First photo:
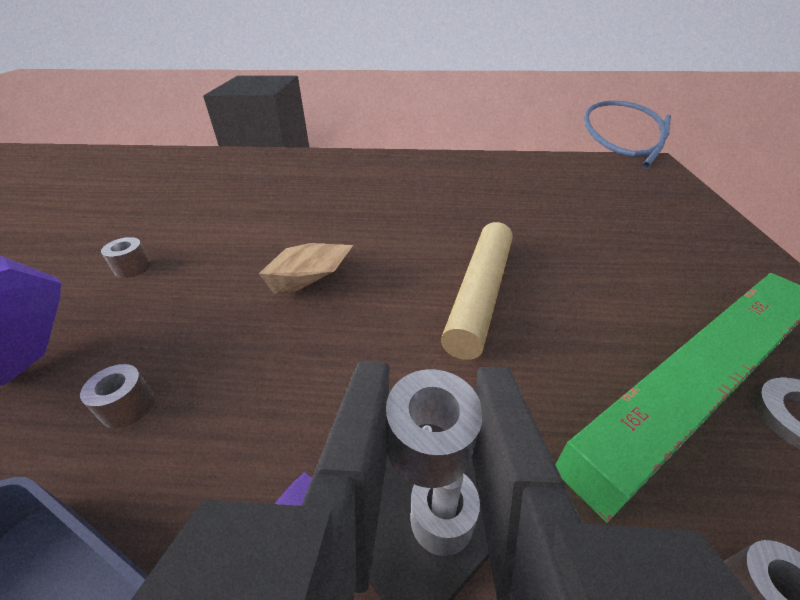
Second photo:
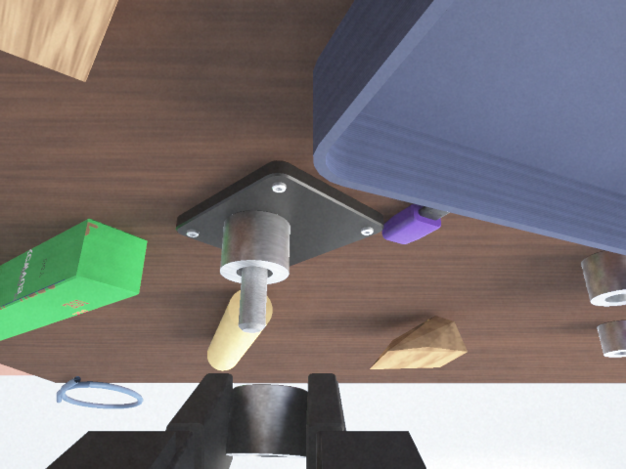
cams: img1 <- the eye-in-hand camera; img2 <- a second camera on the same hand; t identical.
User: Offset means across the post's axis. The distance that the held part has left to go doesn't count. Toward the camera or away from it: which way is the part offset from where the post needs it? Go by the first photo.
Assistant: Toward
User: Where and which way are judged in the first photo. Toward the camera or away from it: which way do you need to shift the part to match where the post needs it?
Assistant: Away
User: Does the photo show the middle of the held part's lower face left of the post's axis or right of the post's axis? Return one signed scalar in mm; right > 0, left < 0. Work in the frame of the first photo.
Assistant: -6.3
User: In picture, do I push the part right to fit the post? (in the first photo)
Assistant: Yes
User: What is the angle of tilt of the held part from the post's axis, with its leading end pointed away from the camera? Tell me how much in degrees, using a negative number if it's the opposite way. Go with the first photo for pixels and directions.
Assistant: +1
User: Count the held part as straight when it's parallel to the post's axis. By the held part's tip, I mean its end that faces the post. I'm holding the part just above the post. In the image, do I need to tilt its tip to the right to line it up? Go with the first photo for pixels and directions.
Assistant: Yes
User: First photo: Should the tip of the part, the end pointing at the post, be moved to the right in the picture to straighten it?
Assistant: Yes
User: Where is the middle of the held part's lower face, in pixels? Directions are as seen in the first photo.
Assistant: [429, 444]
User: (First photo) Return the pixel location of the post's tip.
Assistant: [449, 472]
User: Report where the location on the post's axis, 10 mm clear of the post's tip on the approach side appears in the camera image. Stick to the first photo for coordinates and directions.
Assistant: [452, 455]
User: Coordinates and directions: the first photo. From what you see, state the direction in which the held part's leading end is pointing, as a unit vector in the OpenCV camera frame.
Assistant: [-0.02, 0.73, 0.68]
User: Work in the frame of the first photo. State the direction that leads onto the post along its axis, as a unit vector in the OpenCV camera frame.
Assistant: [0.01, 0.75, 0.66]
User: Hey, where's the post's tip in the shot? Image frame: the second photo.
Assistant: [251, 330]
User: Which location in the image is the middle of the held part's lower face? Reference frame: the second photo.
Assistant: [270, 390]
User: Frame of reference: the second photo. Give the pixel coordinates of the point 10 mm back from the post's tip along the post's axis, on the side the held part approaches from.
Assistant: [249, 364]
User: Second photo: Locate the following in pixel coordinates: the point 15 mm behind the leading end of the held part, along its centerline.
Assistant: [266, 448]
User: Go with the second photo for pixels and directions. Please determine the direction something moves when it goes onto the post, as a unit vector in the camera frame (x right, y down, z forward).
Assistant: [0.00, -0.90, 0.43]
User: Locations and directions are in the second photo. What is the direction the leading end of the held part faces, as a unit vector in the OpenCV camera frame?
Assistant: [0.03, -0.89, 0.45]
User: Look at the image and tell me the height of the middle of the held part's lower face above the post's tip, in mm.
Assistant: 17.8 mm
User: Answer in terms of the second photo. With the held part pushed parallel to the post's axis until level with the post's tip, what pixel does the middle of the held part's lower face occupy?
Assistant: [272, 329]
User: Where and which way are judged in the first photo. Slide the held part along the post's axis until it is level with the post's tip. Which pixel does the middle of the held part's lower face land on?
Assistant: [426, 476]
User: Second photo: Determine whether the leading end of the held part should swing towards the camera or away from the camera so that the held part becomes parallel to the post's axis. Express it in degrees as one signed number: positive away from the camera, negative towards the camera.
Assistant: -1
